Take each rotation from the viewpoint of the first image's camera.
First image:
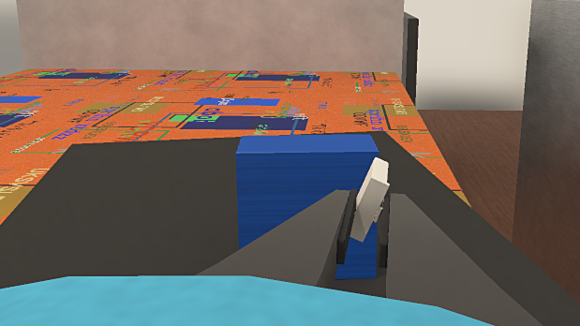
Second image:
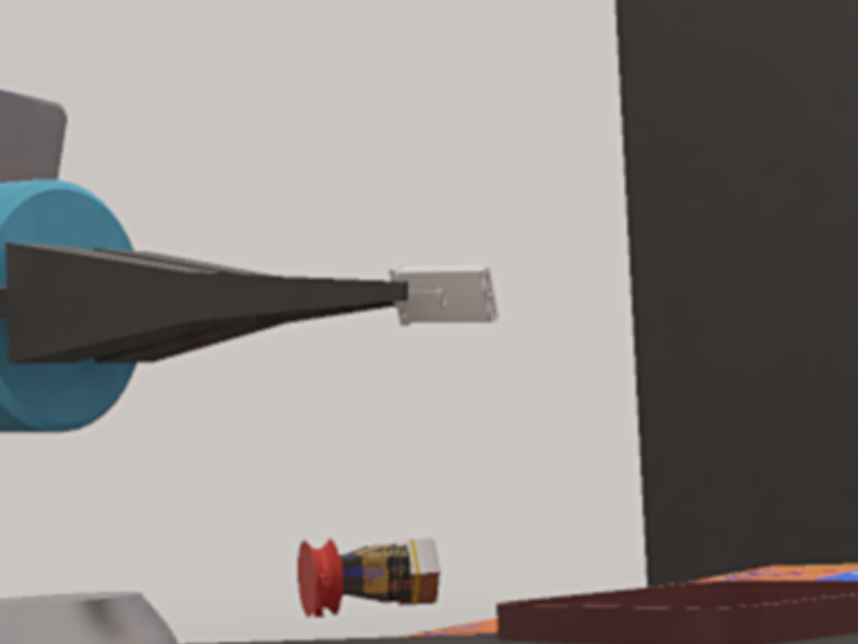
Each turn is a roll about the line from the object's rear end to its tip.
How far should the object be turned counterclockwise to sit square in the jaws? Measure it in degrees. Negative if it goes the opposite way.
+21

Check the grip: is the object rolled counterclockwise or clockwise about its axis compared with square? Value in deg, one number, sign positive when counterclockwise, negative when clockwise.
-21
